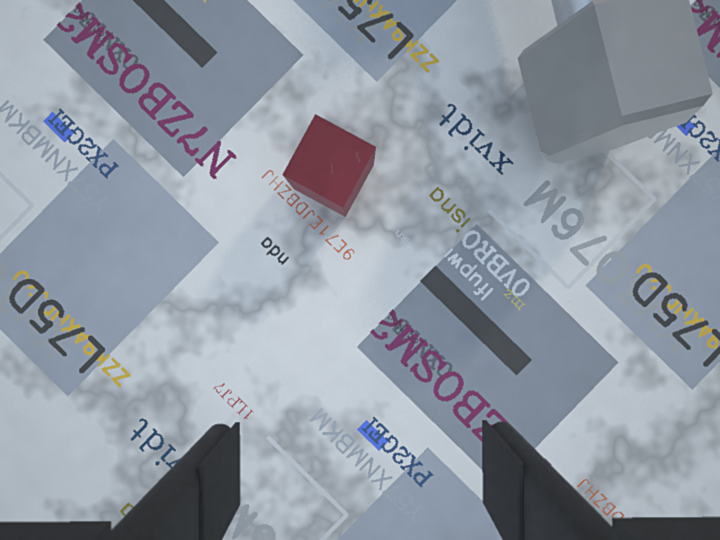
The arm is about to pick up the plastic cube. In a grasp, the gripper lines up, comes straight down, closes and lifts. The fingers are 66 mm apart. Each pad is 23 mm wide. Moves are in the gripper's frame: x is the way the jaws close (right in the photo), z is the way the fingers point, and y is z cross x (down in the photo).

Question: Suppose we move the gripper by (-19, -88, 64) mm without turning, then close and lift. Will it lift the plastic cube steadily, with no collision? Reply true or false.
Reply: false

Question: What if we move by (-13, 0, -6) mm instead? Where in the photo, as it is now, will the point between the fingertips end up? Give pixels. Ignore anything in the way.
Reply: (310, 473)

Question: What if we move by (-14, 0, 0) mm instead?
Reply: (308, 462)

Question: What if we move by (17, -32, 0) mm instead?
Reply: (422, 344)

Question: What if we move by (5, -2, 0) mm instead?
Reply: (381, 454)

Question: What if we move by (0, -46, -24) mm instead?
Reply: (360, 299)

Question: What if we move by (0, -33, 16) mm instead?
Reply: (360, 333)

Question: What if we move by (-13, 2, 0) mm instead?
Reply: (313, 470)

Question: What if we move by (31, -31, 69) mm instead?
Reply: (429, 318)
